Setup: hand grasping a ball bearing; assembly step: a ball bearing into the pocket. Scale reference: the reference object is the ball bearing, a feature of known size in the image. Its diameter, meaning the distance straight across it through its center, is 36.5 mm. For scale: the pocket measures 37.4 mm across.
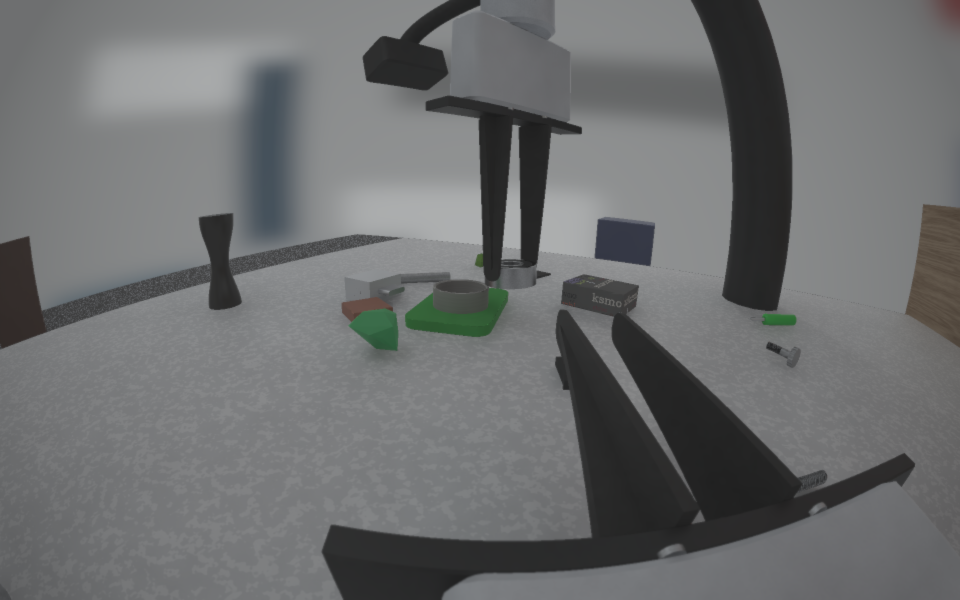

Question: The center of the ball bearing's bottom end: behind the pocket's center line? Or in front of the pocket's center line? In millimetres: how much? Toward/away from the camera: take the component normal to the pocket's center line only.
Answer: Unclear from this view: somewhere between 16 mm in front and 4 mm in front. A closer look or another angle would help.
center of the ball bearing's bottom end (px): [510, 282]
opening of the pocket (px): [460, 285]
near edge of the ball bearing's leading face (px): [512, 289]
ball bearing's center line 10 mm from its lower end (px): [510, 269]
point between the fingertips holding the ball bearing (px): [510, 276]
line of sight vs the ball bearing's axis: 76°
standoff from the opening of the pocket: 7 mm
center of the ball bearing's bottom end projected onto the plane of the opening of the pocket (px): [509, 292]
